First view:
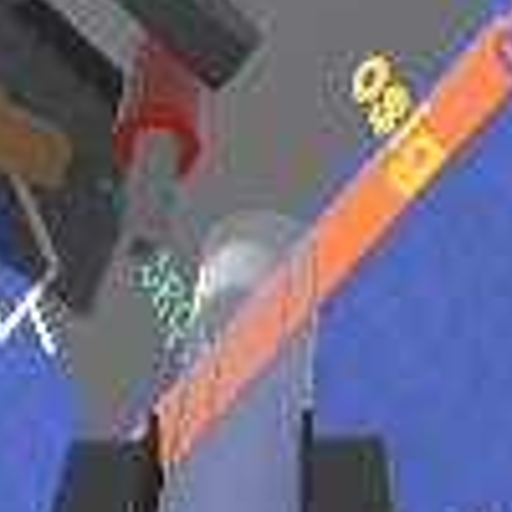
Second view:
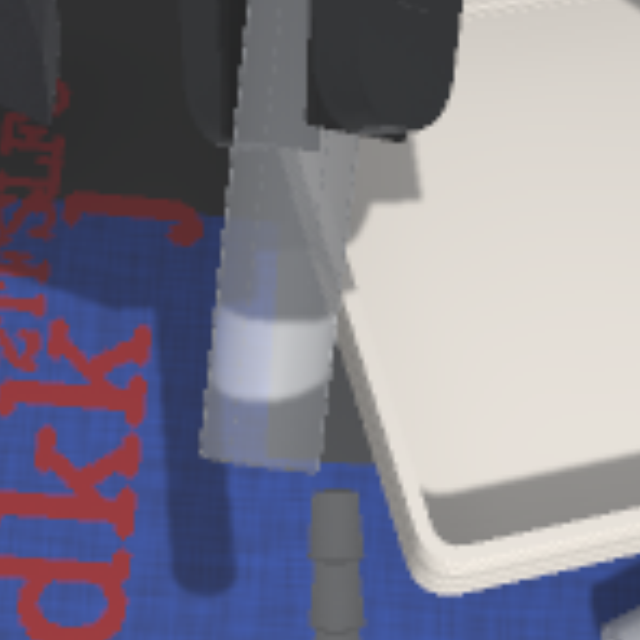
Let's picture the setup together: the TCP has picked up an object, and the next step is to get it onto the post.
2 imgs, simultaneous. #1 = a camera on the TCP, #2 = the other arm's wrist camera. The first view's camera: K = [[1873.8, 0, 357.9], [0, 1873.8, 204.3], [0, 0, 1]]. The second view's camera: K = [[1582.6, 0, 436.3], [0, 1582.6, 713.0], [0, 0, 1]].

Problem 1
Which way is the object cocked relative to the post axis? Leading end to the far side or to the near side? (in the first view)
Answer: Near side
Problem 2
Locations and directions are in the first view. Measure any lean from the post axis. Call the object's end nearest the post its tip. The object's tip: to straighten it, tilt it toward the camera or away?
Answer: Away, by 7°.
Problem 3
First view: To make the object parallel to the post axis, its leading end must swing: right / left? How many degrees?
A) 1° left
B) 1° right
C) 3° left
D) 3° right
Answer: C
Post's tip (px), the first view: (141, 247)
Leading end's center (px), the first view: (262, 256)
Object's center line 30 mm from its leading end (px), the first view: (231, 504)
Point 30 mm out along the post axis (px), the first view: (112, 446)
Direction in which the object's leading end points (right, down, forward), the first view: [0.02, -0.52, 0.85]
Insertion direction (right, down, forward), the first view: [-0.04, -0.41, 0.91]
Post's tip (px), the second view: (335, 491)
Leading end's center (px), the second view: (259, 465)
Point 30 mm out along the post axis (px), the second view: (329, 55)
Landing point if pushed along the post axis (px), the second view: (259, 484)
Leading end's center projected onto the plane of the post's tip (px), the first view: (262, 248)
